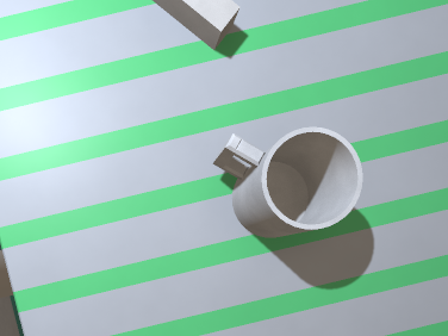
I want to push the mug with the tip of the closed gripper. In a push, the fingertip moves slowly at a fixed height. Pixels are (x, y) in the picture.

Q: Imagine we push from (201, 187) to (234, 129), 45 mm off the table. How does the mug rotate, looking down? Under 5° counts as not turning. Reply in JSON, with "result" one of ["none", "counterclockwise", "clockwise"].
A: {"result": "clockwise"}
